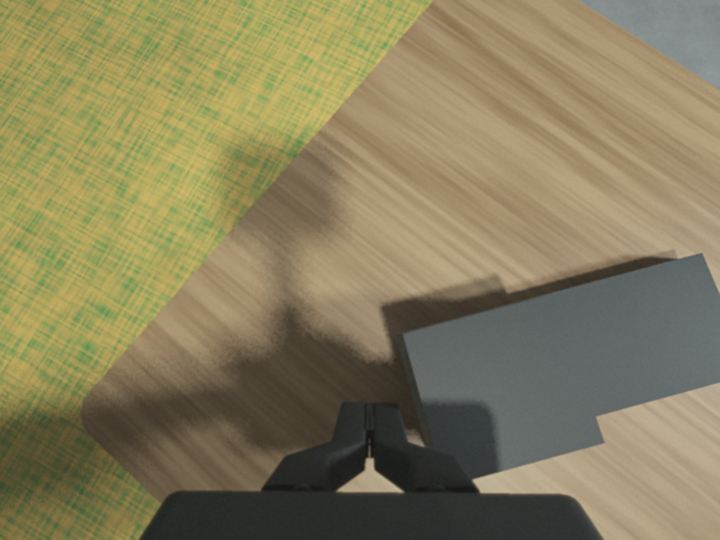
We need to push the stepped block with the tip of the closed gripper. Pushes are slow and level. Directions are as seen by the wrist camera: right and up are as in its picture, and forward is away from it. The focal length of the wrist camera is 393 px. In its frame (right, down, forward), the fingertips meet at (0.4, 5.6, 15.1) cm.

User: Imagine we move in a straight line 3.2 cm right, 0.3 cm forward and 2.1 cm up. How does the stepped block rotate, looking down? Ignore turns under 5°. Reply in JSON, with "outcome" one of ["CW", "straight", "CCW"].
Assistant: {"outcome": "CW"}

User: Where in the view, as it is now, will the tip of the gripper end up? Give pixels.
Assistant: (450, 359)

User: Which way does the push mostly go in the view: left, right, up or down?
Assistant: right

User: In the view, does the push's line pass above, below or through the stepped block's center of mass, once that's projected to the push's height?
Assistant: Above it
